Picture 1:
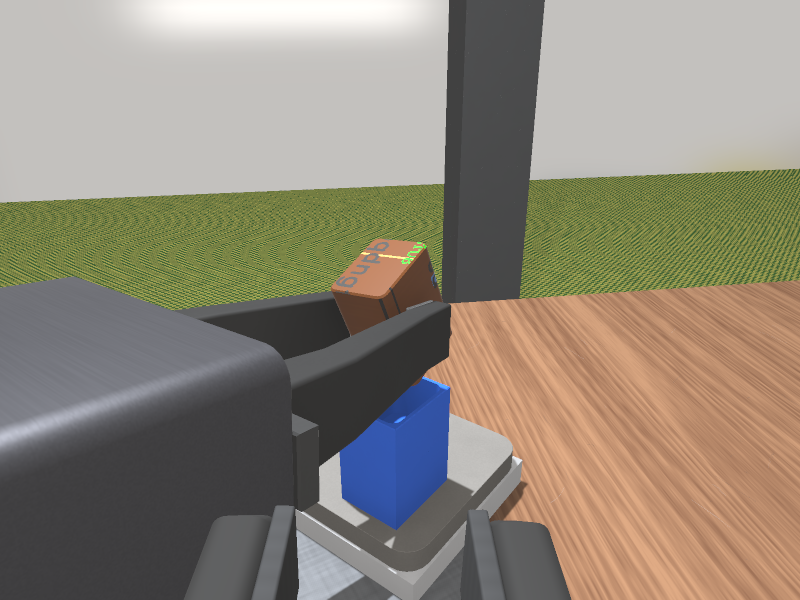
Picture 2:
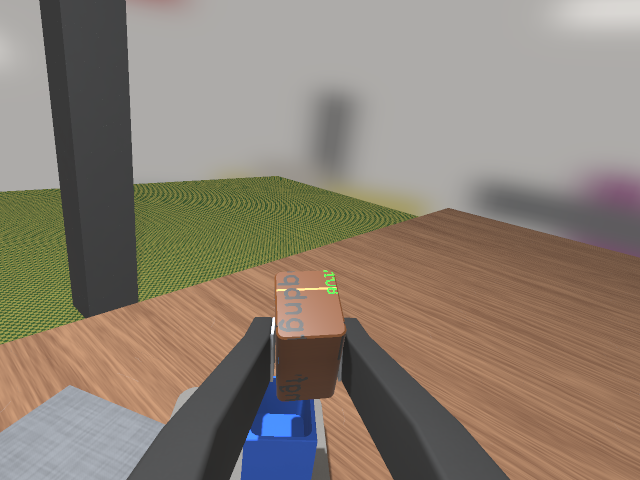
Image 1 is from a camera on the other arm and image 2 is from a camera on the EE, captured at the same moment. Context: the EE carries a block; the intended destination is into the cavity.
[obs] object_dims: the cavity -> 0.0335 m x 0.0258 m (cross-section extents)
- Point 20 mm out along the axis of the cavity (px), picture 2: (286, 368)
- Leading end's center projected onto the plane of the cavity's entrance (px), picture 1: (410, 399)
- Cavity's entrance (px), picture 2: (281, 404)
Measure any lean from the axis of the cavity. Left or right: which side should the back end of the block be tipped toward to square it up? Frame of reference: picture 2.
Right
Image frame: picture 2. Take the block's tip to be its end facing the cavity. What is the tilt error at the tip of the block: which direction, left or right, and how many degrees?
Right, 2°
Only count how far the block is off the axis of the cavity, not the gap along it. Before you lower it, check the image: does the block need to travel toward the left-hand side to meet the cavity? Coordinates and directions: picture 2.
Yes
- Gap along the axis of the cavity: 21.3 mm
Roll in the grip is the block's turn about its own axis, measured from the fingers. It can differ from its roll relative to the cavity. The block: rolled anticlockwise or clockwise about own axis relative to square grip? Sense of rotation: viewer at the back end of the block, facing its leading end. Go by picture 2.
Anticlockwise
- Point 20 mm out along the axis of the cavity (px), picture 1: (394, 351)
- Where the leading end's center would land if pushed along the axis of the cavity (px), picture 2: (297, 403)
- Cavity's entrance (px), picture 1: (394, 394)
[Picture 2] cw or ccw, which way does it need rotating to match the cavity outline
cw
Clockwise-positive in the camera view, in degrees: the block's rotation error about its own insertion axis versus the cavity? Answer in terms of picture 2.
-4°
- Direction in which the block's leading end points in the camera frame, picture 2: [-0.07, 0.77, 0.63]
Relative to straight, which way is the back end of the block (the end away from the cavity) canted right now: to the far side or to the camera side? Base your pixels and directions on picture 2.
Camera side
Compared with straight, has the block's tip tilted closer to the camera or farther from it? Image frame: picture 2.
Farther from the camera.
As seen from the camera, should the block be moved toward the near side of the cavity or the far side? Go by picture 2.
near
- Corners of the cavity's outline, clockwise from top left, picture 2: (256, 377), (308, 379), (312, 437), (249, 435)
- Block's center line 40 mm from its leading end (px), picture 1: (380, 271)
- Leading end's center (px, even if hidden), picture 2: (303, 365)
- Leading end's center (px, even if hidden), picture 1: (410, 353)
